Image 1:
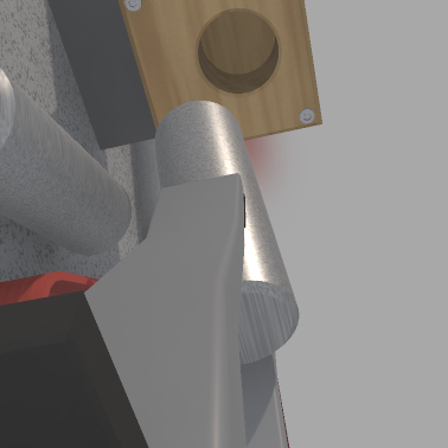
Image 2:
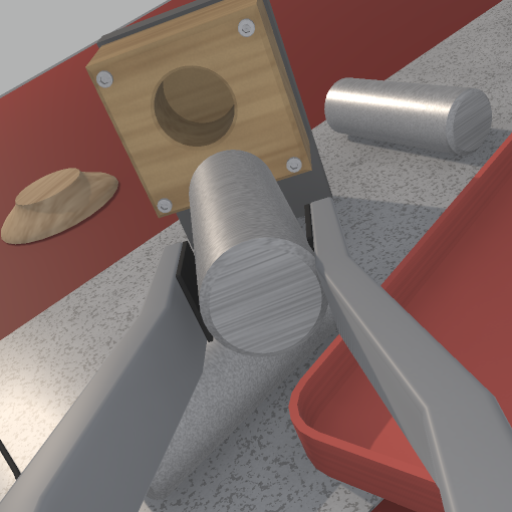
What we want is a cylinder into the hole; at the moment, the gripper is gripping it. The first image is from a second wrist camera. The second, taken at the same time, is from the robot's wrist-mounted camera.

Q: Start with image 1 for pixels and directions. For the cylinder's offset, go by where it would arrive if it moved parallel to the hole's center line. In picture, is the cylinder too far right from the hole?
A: No

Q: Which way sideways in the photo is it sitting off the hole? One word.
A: left

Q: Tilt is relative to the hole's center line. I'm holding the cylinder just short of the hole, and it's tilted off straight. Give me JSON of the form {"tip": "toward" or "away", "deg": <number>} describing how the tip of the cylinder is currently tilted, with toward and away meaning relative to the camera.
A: {"tip": "toward", "deg": 9}

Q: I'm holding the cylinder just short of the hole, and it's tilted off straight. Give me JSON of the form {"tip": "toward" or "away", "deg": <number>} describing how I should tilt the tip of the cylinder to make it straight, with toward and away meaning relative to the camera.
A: {"tip": "away", "deg": 9}

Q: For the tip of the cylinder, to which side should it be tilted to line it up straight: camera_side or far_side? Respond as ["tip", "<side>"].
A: ["tip", "far_side"]

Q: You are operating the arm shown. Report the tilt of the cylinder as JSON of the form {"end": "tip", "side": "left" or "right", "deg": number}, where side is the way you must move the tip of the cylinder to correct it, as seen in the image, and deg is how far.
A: {"end": "tip", "side": "right", "deg": 10}

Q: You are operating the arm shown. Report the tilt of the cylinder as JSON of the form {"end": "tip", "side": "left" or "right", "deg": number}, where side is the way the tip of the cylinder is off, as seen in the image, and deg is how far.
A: {"end": "tip", "side": "left", "deg": 10}

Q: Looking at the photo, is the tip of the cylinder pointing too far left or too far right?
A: It's pointing too far left.

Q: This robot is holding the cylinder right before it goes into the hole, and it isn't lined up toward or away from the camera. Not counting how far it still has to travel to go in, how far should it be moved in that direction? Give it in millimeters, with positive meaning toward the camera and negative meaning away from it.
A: +15 mm

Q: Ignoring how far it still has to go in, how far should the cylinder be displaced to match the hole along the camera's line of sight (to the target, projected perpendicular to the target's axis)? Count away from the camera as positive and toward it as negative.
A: -15 mm
